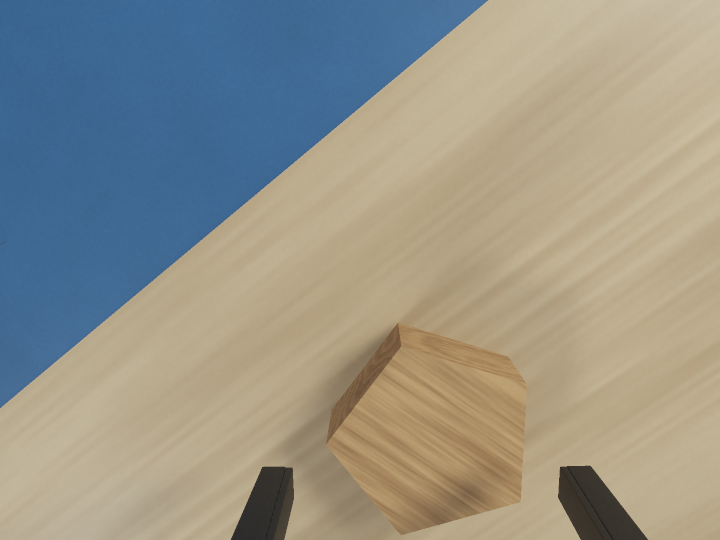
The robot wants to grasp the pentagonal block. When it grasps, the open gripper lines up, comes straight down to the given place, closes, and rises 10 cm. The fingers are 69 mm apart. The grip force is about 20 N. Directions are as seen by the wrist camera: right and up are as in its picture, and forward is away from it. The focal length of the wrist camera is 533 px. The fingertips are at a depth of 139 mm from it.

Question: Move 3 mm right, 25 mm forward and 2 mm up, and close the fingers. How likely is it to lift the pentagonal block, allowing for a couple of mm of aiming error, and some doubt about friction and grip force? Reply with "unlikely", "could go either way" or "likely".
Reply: could go either way

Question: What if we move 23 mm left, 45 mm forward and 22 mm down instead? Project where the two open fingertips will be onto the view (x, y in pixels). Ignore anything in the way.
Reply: (243, 494) and (443, 493)

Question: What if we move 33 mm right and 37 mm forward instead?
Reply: (407, 437) and (617, 436)

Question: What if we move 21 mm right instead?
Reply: (372, 482) and (638, 481)

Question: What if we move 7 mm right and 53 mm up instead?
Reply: (320, 282) and (585, 278)
